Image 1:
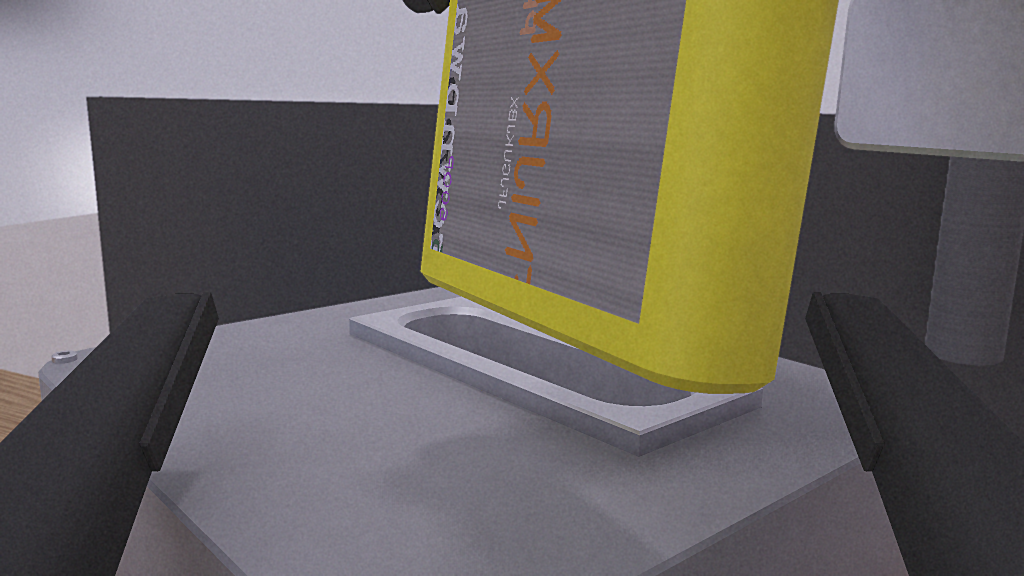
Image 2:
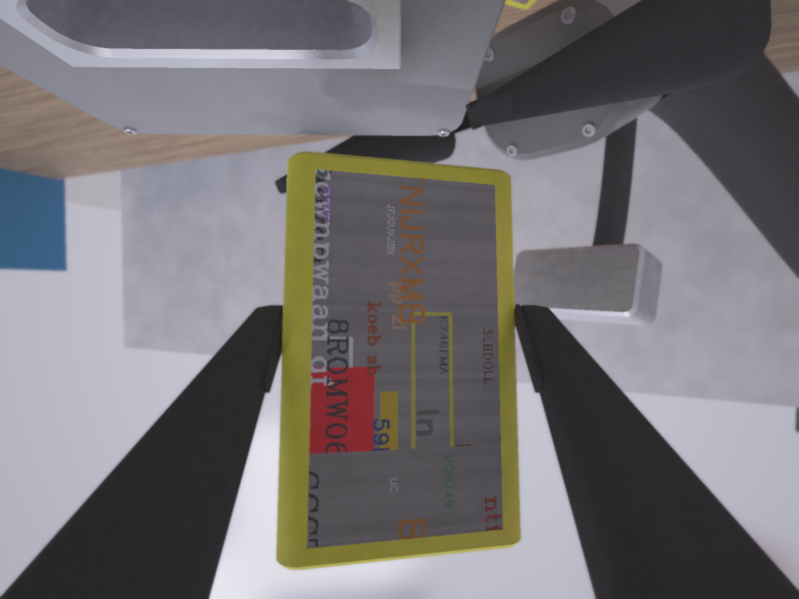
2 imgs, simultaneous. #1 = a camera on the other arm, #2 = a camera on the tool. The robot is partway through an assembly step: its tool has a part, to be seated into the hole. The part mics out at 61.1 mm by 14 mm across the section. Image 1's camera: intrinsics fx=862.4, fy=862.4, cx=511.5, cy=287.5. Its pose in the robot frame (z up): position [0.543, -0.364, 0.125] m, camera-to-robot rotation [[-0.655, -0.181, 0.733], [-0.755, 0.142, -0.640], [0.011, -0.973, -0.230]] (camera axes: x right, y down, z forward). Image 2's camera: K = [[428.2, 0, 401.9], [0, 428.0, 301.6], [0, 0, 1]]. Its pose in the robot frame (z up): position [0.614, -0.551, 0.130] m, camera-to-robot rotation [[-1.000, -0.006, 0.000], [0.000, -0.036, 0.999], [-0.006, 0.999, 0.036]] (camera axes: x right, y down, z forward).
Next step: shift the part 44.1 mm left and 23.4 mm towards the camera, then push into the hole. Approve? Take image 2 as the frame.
No. Tilt the part's rear end 8° away from the camera, pivoting on its leading end. Roll it 12° counterclockwise, as seen from its rear end. Then make that move, and push it straight in.
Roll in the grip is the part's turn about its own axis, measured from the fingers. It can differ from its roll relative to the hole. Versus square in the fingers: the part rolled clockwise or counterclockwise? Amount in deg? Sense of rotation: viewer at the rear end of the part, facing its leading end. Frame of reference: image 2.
12° clockwise
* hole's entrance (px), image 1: x=531, y=347
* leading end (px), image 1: x=559, y=322
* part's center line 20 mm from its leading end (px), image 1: x=582, y=152
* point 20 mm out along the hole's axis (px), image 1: x=533, y=237
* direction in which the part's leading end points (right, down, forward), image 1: [-0.12, 0.98, 0.14]
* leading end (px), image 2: x=403, y=169
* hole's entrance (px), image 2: x=208, y=31
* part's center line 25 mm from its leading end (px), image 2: x=403, y=259
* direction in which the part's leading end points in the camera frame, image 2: [0.00, -0.99, 0.11]
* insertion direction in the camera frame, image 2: [0.01, -1.00, -0.04]
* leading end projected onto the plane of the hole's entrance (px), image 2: x=403, y=100
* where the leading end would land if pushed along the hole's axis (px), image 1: x=555, y=467
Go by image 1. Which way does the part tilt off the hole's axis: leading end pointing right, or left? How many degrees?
6° left
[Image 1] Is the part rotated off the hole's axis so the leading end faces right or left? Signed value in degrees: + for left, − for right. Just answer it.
6
